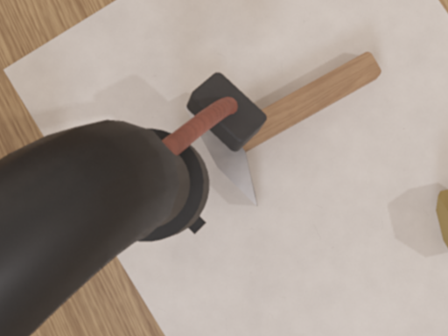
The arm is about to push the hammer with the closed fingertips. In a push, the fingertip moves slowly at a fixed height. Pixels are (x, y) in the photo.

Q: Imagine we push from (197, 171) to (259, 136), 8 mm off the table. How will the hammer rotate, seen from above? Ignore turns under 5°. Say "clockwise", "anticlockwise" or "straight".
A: anticlockwise
